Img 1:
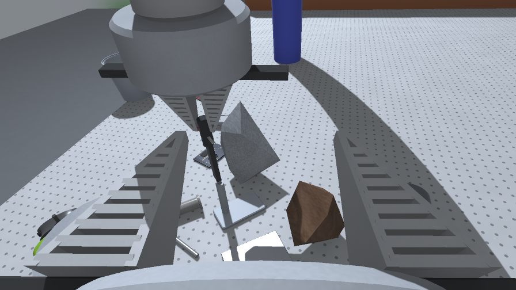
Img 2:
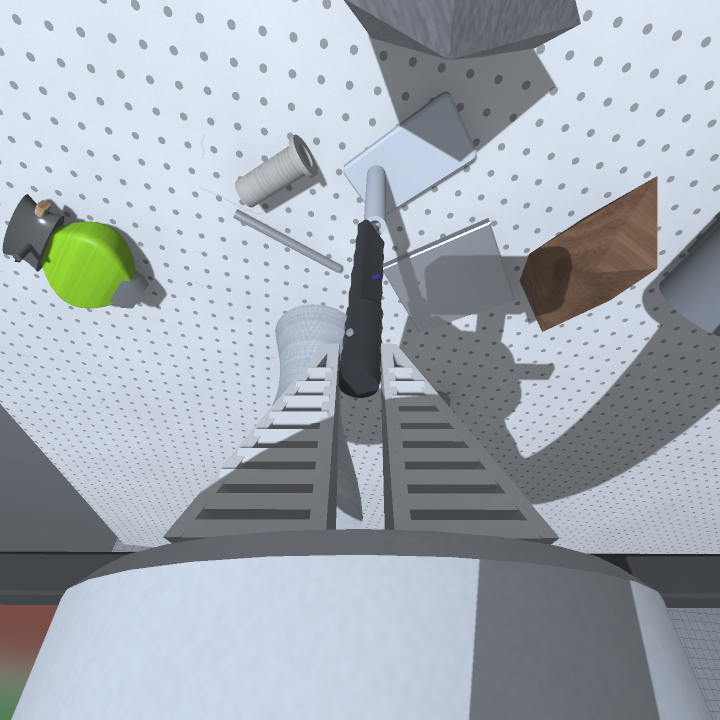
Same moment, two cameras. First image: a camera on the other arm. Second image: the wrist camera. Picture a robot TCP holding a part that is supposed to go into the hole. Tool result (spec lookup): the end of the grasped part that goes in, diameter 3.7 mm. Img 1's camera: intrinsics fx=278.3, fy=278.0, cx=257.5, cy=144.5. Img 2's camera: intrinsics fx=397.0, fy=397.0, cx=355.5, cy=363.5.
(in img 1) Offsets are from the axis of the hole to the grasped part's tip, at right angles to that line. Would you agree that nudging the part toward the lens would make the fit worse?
No
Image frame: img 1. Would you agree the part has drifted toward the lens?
No
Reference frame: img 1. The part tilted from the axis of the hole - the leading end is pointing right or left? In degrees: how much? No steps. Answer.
1° right
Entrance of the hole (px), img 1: [219, 182]
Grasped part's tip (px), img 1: [218, 181]
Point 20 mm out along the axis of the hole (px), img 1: [216, 166]
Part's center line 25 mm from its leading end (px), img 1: [213, 160]
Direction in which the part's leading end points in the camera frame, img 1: [0.09, 0.78, 0.62]
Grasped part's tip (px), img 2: [371, 227]
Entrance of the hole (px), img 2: [374, 226]
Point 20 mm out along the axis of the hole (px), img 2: [373, 259]
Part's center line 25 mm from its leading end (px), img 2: [368, 271]
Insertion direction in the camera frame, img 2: [0.05, -0.74, 0.67]
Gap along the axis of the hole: 1.6 mm
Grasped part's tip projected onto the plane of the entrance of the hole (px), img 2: [371, 225]
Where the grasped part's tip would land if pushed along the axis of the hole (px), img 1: [218, 182]
